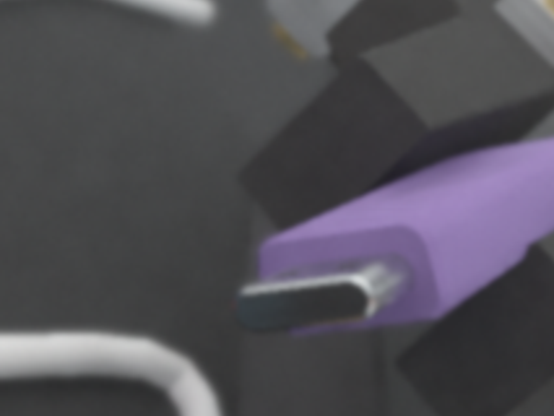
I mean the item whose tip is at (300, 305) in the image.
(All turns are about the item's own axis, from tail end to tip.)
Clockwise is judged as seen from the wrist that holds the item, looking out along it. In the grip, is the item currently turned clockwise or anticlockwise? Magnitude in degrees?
Anticlockwise, 31°
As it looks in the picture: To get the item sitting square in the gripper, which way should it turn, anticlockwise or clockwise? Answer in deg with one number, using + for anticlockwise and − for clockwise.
+31
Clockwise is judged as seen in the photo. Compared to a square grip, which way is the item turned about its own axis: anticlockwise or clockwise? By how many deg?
Clockwise, 31°
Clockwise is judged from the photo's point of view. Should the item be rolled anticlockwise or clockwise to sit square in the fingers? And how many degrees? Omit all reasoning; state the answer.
Anticlockwise, 31°
